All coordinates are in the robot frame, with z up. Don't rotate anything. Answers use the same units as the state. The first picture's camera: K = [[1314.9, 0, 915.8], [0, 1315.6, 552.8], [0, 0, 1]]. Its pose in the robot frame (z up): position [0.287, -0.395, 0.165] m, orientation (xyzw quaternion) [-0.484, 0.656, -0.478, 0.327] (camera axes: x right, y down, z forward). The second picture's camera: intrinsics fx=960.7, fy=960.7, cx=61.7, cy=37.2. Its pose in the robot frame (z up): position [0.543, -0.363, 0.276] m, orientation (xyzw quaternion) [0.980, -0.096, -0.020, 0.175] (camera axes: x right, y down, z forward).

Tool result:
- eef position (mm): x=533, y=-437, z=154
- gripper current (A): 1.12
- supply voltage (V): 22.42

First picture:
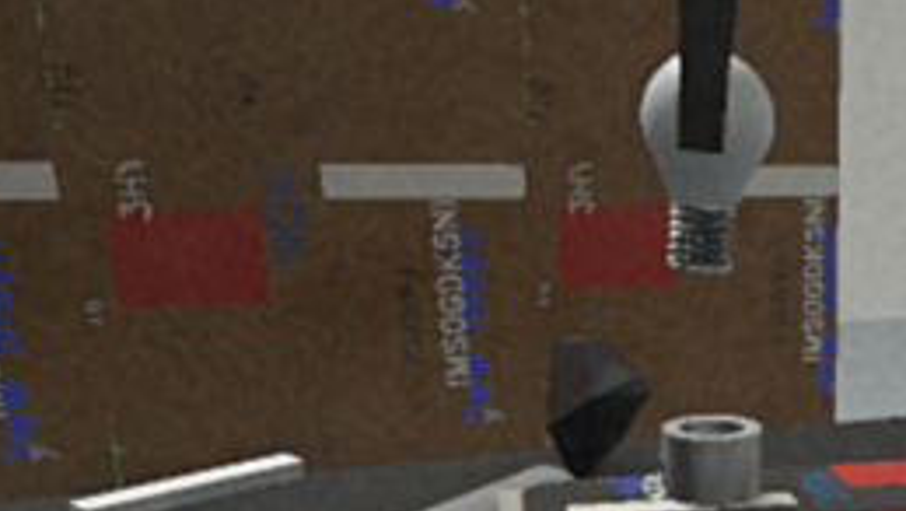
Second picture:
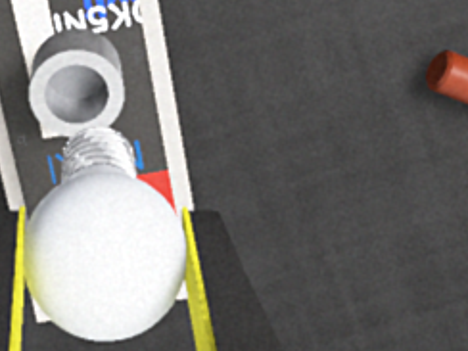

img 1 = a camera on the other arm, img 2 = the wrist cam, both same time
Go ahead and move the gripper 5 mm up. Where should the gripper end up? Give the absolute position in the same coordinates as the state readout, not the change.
x=533, y=-437, z=159
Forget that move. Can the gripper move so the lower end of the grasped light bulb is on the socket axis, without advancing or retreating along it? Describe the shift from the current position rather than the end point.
x=-4, y=-1, z=0
